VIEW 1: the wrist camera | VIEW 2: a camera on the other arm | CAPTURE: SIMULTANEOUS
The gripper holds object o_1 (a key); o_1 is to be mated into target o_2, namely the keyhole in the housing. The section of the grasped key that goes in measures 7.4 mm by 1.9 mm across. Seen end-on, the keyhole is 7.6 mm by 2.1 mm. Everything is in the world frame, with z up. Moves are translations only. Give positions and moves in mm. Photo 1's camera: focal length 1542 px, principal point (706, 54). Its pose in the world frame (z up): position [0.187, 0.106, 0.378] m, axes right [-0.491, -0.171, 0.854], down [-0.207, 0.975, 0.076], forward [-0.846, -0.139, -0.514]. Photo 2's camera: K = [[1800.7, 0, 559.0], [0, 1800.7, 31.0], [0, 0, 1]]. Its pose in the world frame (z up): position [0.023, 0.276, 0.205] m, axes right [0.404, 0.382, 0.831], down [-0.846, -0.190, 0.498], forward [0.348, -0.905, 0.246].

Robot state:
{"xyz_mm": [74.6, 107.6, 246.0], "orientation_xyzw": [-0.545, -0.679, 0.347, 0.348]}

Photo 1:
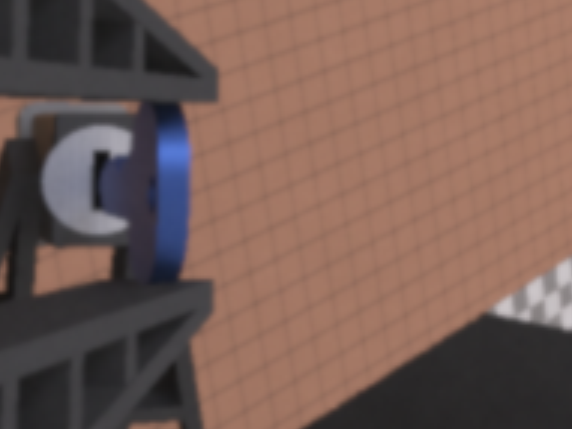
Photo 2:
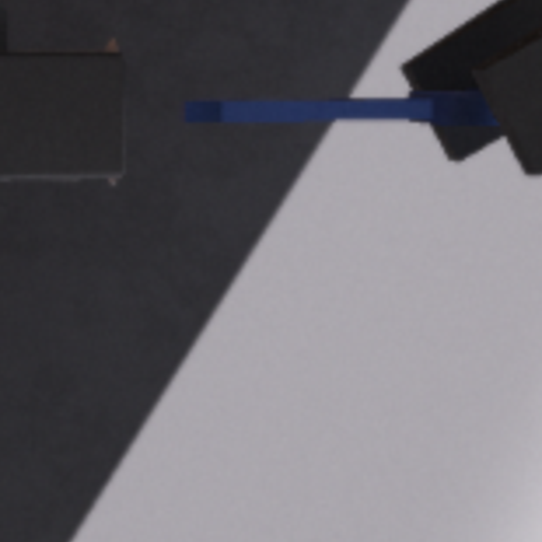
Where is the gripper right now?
[74.6, 107.6, 246.0]
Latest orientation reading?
[-0.545, -0.679, 0.347, 0.348]
